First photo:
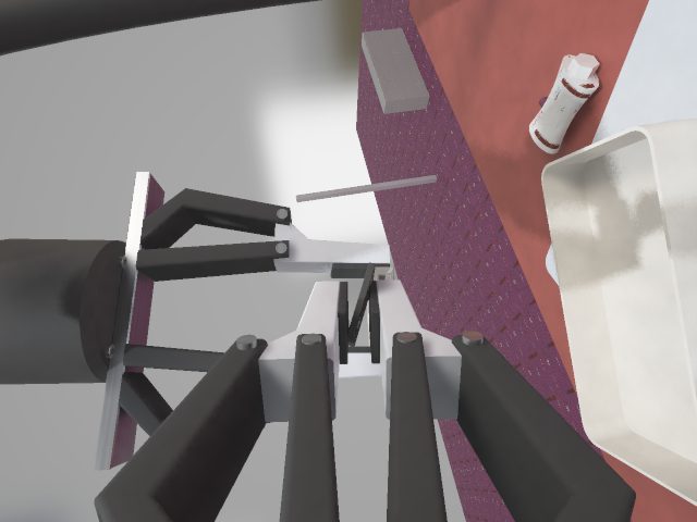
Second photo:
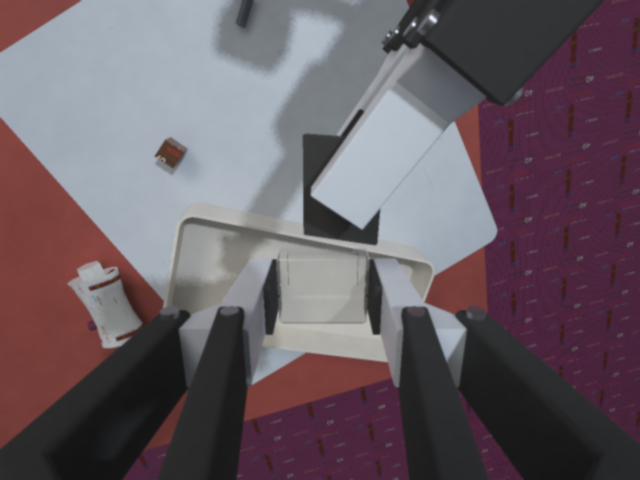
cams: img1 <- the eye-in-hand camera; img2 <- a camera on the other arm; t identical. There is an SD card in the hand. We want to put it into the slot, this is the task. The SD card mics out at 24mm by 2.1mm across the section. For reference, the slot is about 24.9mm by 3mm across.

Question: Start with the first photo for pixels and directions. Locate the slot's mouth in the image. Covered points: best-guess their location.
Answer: [383, 304]

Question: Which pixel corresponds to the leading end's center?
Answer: [360, 315]

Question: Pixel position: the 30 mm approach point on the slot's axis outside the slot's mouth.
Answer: [391, 288]

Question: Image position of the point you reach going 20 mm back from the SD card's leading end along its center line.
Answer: [361, 306]

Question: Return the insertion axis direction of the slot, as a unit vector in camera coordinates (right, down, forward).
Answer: [-0.02, 0.28, 0.96]

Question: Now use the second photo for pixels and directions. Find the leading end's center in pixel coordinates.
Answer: [339, 239]

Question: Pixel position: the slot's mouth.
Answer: [322, 253]

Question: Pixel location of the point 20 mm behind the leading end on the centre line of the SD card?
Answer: [342, 177]

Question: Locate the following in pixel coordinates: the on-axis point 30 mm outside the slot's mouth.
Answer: [322, 168]

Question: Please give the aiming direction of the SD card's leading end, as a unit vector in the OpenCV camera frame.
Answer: [-0.02, 0.91, 0.42]

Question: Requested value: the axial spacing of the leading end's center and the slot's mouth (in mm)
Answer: 9

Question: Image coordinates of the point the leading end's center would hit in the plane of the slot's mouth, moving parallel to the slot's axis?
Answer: [339, 265]

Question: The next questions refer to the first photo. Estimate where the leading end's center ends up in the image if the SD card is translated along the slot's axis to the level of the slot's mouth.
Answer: [360, 318]

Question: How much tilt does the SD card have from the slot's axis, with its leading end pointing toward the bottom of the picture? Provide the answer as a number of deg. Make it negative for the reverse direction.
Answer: -1

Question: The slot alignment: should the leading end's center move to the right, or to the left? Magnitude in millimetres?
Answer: 9 mm right

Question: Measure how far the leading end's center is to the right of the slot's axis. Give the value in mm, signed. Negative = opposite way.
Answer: -9

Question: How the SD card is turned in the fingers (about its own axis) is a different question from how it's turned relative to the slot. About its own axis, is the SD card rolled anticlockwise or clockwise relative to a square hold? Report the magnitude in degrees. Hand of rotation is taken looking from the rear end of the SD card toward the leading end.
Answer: 18° clockwise

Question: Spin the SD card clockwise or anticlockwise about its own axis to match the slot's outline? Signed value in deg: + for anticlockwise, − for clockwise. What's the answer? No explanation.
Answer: 18

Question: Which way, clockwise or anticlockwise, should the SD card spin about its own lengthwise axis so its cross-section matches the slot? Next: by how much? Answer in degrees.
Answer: 18° anticlockwise

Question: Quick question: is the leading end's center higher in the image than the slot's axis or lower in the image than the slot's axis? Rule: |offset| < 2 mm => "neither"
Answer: Lower

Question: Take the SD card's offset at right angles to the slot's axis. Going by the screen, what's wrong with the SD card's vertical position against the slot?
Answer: It's low

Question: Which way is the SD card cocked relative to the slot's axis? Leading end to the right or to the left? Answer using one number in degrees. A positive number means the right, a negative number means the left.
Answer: 2

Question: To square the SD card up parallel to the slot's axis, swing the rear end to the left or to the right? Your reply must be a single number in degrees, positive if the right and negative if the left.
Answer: 2

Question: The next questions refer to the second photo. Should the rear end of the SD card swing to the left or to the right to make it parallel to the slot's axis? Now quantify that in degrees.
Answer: 1° left
